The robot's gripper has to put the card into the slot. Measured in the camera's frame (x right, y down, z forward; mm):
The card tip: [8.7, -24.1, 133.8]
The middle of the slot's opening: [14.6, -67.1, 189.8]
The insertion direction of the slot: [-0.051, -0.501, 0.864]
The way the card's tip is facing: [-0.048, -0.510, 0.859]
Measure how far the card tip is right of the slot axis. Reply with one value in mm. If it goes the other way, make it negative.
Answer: -9.5
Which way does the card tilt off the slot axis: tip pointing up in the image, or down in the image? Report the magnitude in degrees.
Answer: up, 1°
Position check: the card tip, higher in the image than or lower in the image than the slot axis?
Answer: lower
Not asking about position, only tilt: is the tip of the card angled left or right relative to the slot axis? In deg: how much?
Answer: 0°
